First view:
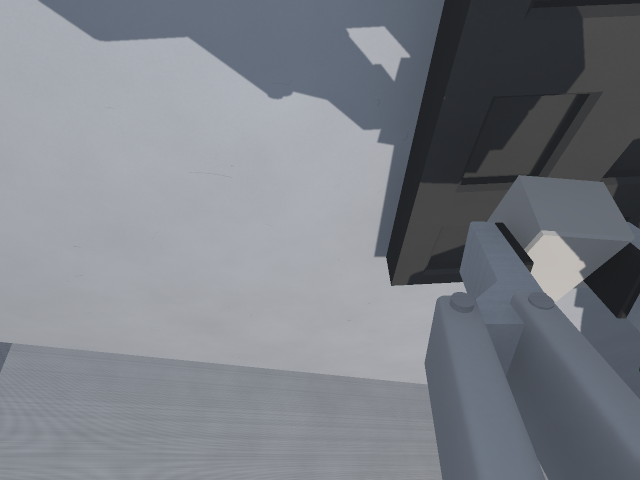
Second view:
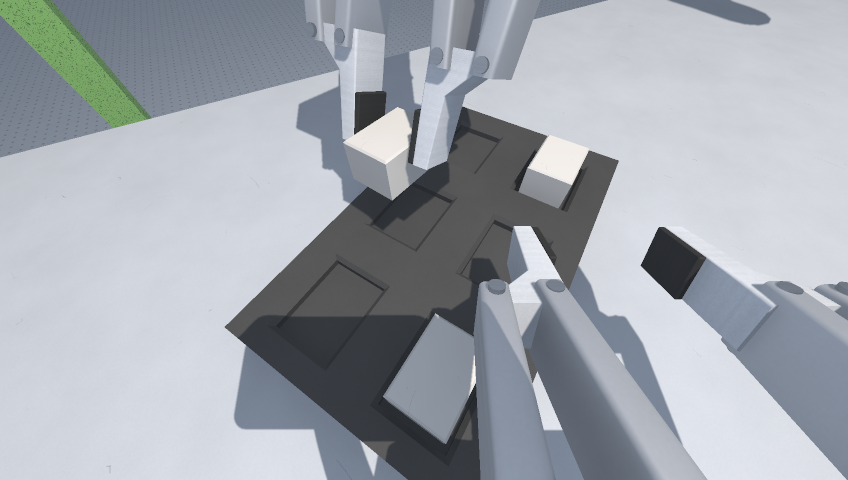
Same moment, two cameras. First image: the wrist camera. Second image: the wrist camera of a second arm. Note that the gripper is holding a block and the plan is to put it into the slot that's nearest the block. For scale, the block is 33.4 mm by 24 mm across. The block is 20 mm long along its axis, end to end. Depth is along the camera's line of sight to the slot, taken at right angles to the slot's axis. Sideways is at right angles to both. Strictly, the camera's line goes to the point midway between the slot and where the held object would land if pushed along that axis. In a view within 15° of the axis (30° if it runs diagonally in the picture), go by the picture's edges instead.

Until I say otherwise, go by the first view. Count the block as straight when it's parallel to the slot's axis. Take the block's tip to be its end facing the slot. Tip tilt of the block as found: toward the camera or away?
As found, the tip is tilted 4° away from the camera.
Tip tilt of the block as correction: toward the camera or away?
As correction, the tip should be tilted 4° toward the camera.
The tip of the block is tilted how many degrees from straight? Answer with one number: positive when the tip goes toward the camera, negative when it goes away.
-4°
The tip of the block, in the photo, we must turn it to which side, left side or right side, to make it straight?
left
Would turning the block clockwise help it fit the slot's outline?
No.
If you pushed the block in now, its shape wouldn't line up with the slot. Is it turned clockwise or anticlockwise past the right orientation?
It's turned clockwise past it.
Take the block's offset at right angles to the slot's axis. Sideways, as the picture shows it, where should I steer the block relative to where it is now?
Further right
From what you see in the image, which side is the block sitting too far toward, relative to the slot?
The left
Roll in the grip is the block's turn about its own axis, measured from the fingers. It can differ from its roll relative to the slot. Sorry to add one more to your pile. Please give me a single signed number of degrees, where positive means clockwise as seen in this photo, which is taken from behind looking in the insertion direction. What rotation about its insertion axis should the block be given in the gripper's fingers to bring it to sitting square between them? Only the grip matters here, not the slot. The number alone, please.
-6
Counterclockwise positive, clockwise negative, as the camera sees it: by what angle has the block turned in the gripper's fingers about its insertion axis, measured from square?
-6°
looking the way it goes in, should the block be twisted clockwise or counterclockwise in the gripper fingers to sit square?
counterclockwise
